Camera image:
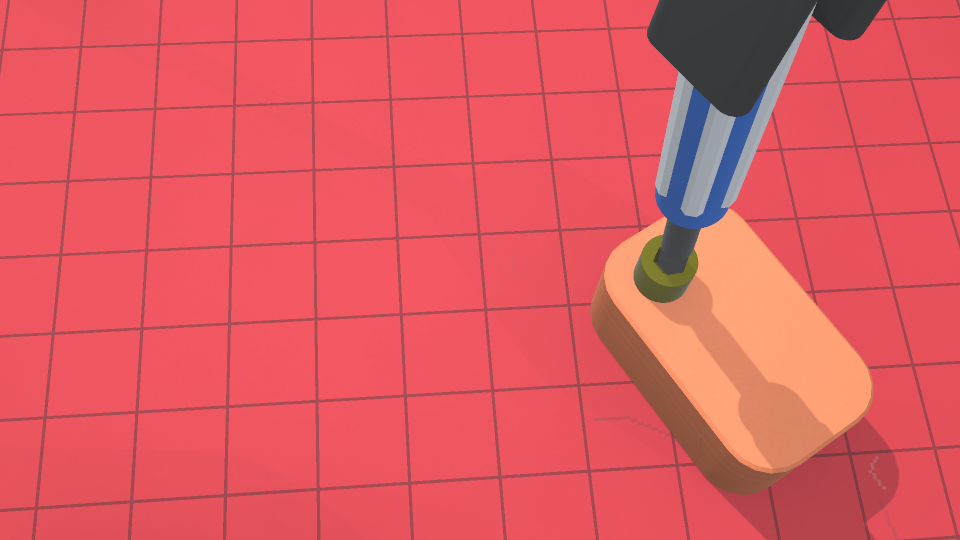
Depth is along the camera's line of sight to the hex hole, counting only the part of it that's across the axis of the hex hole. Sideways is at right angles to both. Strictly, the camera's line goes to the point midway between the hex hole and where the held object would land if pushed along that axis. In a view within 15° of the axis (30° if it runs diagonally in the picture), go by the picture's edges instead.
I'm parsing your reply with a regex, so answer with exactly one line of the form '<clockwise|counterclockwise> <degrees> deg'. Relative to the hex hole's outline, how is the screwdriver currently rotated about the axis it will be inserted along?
counterclockwise 5 deg
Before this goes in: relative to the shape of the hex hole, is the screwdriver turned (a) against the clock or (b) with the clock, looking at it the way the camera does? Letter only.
a
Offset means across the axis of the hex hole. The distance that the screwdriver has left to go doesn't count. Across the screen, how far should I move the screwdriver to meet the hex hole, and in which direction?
1 mm to the left
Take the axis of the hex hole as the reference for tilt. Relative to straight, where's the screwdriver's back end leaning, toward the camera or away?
It's leaning toward the camera.
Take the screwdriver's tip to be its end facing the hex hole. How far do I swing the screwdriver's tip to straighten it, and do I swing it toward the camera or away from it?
7°, toward the camera
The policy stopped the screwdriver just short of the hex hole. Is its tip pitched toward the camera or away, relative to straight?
Its tip is pitched away from the camera.
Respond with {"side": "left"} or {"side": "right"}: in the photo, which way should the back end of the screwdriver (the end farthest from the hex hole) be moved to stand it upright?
{"side": "right"}
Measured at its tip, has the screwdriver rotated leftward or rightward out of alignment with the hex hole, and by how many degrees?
Rightward, 4°
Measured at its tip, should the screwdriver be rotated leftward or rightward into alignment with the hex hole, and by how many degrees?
Leftward, 4°
